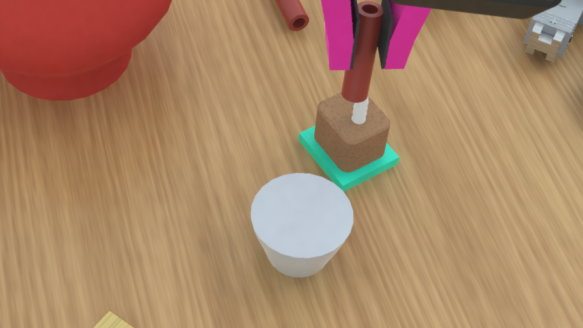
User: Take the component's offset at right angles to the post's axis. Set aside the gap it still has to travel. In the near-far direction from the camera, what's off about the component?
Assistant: It's too near the camera.

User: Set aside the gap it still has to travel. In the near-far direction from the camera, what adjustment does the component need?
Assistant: Move it farther from the camera.

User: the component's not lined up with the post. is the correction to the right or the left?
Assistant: to the right

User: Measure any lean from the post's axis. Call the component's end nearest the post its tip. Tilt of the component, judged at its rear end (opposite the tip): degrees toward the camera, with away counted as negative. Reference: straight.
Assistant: -10°

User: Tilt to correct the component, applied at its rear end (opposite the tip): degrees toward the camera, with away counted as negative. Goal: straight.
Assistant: 10°
